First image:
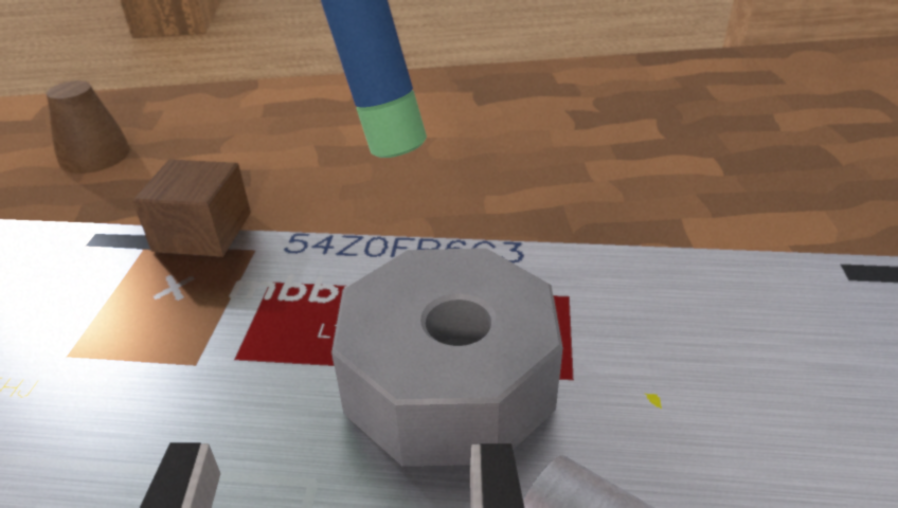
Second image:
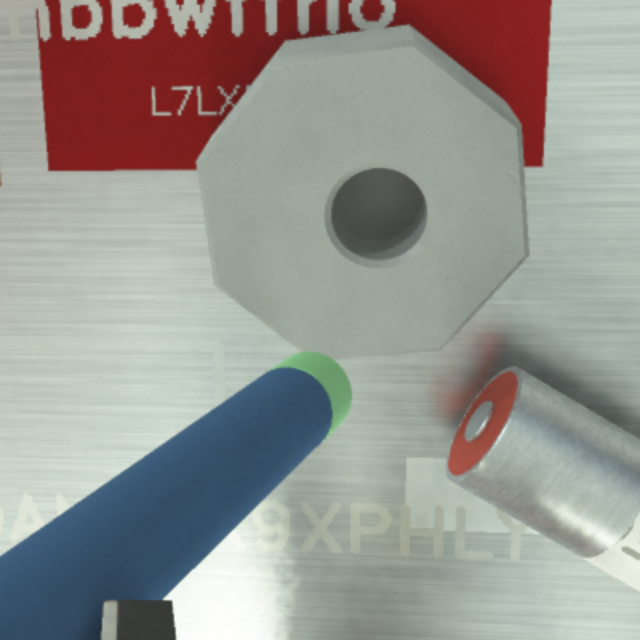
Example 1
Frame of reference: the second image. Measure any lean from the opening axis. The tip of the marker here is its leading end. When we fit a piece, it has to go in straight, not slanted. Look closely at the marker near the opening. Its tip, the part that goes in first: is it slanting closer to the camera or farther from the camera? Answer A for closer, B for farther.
B
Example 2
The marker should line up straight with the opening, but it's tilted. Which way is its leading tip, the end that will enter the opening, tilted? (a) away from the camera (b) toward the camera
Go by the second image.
a
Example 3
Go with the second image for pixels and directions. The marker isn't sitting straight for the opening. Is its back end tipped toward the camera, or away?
Toward
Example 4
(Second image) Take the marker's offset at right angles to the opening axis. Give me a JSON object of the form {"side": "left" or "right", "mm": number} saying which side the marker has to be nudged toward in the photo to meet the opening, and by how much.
{"side": "right", "mm": 11.9}
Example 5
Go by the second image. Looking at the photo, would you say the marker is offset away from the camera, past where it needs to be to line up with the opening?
Yes
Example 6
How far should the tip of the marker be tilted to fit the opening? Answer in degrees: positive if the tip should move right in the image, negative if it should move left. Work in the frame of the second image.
-14°
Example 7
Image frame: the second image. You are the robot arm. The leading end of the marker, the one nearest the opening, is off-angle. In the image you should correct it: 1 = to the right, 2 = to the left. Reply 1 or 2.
2
